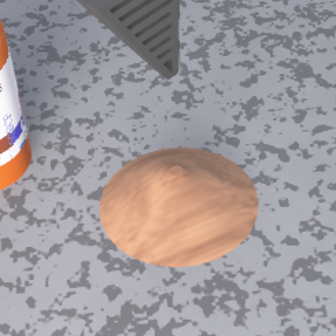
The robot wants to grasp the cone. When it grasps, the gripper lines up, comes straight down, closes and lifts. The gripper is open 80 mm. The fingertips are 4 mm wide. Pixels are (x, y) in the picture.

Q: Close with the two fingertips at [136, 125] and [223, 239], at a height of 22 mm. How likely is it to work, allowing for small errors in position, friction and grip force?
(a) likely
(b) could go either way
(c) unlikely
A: c
